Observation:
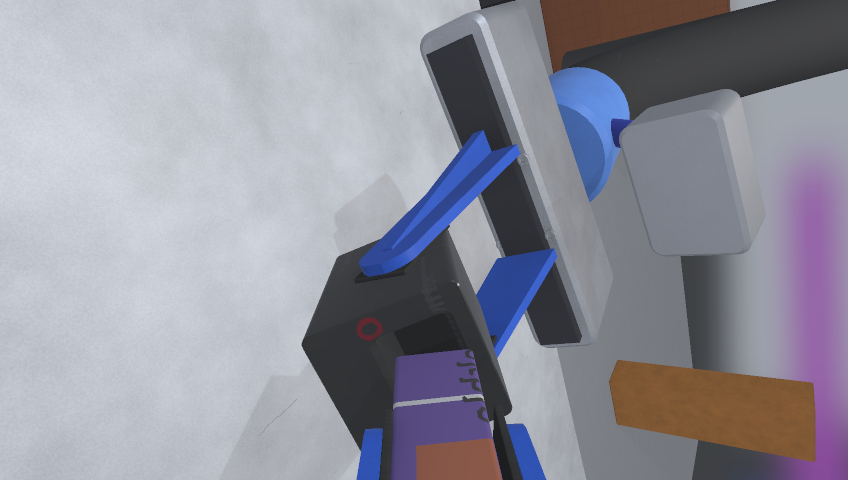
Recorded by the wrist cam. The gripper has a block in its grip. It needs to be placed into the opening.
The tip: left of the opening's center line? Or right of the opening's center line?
right

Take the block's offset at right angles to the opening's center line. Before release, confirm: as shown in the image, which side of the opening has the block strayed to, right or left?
Right

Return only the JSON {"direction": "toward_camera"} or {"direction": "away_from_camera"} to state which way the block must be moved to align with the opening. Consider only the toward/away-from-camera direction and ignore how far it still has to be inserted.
{"direction": "toward_camera"}

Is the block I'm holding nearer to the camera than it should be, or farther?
It's farther than it should be.

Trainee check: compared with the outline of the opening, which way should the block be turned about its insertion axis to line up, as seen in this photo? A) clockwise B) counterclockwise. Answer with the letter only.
B

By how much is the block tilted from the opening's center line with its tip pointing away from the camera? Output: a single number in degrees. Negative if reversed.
0

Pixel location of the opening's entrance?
(424, 359)

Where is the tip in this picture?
(437, 385)

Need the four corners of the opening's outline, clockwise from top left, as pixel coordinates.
(374, 342), (445, 314), (473, 376), (404, 402)

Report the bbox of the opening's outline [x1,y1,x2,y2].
[374, 314, 473, 402]

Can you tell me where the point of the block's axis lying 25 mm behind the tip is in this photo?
(444, 468)

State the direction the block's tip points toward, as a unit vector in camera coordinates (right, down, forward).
[-0.03, -0.30, 0.95]

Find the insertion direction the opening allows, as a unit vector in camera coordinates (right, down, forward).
[-0.03, -0.30, 0.95]

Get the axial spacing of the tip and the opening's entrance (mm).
6.9 mm

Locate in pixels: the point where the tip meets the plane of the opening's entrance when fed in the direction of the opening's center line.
(435, 368)

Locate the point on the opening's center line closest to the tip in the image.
(425, 376)
